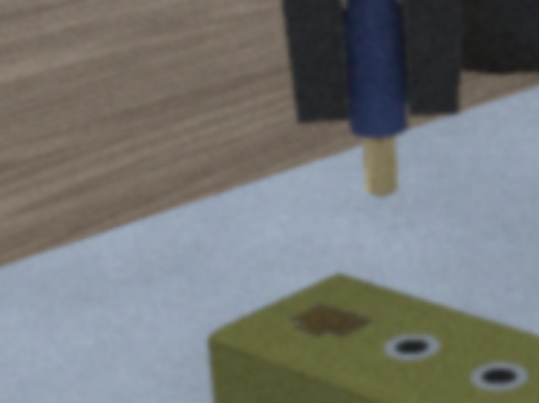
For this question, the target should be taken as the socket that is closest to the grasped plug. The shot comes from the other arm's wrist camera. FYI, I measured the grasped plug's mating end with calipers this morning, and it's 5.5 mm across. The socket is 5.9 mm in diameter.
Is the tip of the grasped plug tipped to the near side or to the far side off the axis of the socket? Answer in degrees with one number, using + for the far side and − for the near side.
0.0
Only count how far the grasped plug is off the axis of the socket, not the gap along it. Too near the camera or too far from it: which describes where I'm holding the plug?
Too far from it.
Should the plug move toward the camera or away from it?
toward
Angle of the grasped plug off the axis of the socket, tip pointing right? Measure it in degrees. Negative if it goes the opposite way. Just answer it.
0.0
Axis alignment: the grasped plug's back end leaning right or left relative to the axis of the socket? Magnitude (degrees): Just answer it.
0.0 deg
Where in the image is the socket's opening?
[411, 347]
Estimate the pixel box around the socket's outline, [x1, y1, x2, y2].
[394, 339, 429, 354]
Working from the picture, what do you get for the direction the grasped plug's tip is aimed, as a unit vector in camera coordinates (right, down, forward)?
[0.01, 0.96, 0.29]
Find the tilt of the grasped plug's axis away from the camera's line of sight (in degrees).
70.0
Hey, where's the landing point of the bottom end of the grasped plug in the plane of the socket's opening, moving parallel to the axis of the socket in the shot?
[390, 344]
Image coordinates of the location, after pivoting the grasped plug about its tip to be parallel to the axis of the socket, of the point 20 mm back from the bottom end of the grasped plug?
[376, 76]
